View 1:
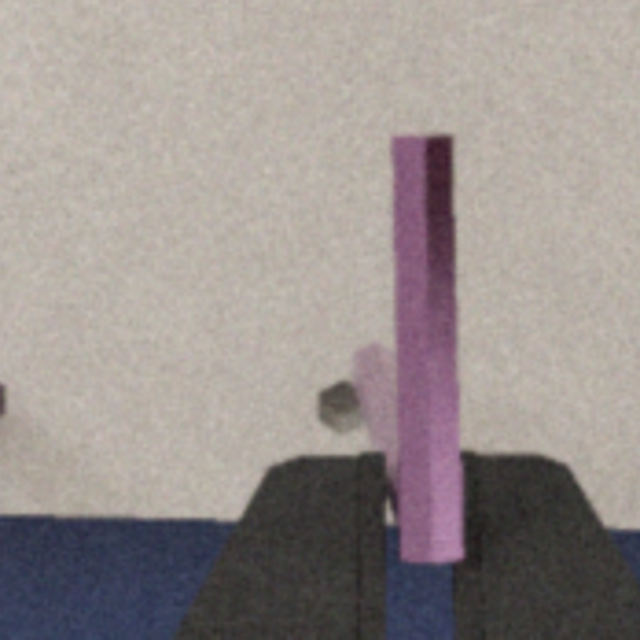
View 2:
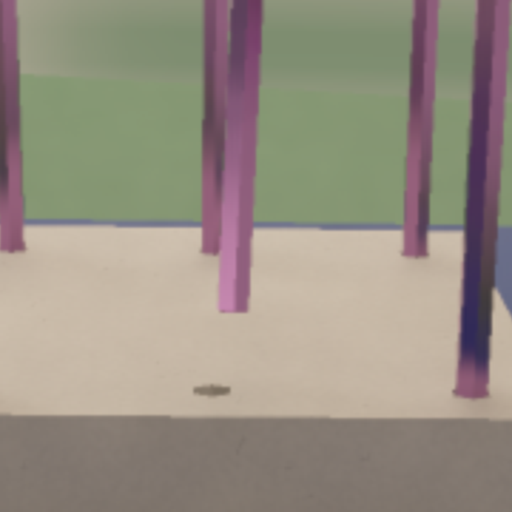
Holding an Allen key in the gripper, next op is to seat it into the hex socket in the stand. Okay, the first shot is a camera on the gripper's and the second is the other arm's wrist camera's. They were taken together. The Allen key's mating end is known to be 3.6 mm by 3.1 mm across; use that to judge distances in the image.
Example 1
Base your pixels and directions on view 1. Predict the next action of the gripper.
Swing the Allen key's back end 2.5° left and 10.1° away from the camera, pivoting on its tip. Turn it 2.3° clockwise, as seen from its back end. Shift the Allen key 2.2 mm left and 5.1 mm away from the camera. Then guide it straight in.
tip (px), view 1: [374, 365]
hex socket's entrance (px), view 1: [343, 407]
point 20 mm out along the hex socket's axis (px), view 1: [343, 512]
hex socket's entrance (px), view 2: [212, 390]
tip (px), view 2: [232, 312]
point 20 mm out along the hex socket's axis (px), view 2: [213, 187]
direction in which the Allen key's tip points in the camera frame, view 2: [-0.05, 0.98, 0.19]
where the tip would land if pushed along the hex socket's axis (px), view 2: [232, 375]
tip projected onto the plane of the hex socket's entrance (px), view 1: [373, 335]
